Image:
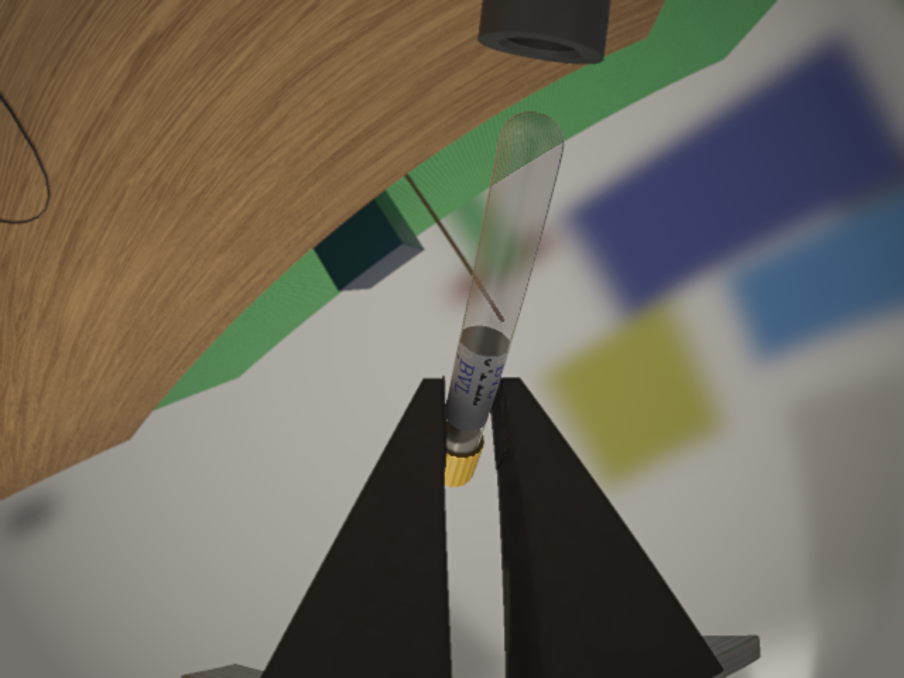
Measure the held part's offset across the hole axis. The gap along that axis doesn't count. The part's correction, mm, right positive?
-1.0 mm
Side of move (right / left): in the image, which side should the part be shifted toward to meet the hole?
Left
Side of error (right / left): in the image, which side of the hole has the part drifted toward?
Right
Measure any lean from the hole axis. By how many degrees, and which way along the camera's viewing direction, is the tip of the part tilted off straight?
2° toward the camera
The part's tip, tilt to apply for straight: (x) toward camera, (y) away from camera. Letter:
y
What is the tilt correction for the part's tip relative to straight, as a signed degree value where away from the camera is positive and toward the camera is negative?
+2°
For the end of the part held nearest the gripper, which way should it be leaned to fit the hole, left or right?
right
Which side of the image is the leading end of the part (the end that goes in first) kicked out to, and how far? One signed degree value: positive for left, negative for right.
-3°
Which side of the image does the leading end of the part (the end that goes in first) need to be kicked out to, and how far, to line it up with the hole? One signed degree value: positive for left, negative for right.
3°
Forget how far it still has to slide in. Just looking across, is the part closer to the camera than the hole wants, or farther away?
closer
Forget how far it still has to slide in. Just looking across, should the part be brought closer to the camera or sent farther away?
farther away
